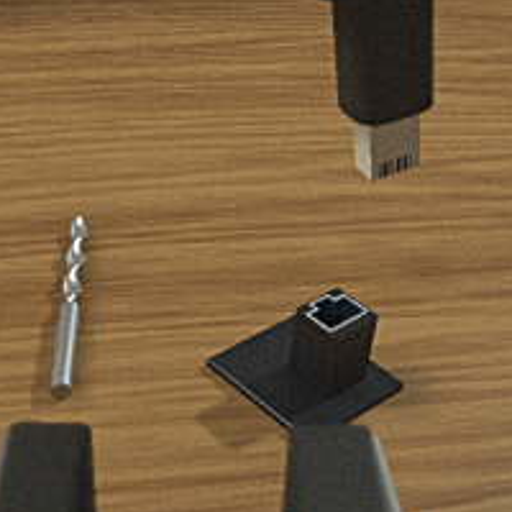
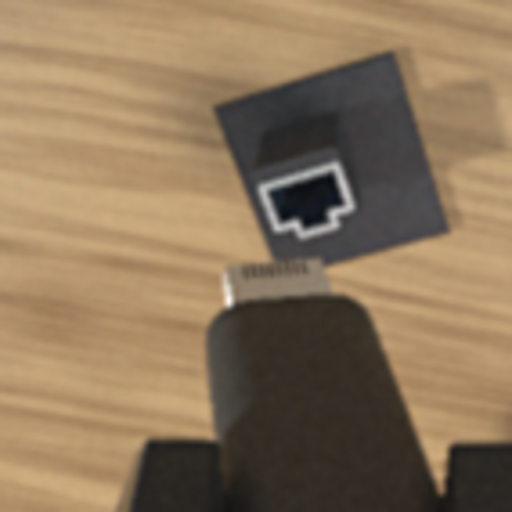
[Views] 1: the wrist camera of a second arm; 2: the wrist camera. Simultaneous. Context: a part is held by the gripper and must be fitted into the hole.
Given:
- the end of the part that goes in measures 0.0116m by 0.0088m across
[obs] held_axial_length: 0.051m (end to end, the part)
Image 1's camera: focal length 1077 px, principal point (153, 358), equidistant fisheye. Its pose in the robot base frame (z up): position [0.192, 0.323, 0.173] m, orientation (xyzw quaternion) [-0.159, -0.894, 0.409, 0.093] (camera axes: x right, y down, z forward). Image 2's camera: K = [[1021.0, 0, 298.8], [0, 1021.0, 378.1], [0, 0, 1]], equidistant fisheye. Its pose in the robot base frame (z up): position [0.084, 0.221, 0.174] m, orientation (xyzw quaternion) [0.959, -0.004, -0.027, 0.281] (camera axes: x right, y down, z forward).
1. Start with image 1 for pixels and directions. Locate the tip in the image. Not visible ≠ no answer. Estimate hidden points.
(387, 167)

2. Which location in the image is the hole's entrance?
(337, 312)

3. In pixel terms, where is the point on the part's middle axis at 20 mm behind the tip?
(385, 83)

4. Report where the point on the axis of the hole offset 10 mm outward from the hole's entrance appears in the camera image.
(343, 278)

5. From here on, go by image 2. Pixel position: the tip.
(273, 285)

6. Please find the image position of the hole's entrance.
(306, 197)

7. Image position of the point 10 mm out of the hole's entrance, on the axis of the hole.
(303, 222)

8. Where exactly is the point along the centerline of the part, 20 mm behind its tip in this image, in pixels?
(295, 374)

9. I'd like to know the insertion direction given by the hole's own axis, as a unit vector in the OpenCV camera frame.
[0.05, -0.54, 0.84]

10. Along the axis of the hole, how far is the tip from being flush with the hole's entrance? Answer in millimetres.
42 mm

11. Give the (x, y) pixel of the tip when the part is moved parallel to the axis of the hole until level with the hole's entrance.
(292, 162)

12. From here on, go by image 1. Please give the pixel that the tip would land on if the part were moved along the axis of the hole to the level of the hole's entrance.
(357, 326)

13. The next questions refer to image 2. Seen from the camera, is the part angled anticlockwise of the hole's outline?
No

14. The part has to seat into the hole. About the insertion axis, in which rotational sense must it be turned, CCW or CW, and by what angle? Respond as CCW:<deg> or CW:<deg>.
CCW:18

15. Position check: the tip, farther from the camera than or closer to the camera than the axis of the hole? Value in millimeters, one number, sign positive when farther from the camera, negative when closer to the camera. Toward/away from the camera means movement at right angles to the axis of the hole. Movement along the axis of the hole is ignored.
-6

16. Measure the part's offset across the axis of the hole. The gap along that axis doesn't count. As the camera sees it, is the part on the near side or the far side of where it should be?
the near side

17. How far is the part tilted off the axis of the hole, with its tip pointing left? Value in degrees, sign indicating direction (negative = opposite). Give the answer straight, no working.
11

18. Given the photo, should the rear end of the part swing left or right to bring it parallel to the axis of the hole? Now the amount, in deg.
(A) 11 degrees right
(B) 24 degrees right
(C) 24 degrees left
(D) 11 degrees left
D

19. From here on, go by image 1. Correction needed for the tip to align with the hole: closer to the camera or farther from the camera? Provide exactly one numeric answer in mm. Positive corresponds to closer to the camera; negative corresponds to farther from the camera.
-4

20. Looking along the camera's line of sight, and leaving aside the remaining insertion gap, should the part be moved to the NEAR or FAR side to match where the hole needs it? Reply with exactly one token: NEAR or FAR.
FAR

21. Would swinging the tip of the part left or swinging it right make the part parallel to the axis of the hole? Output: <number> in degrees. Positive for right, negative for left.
-9

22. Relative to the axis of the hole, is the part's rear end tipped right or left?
Left
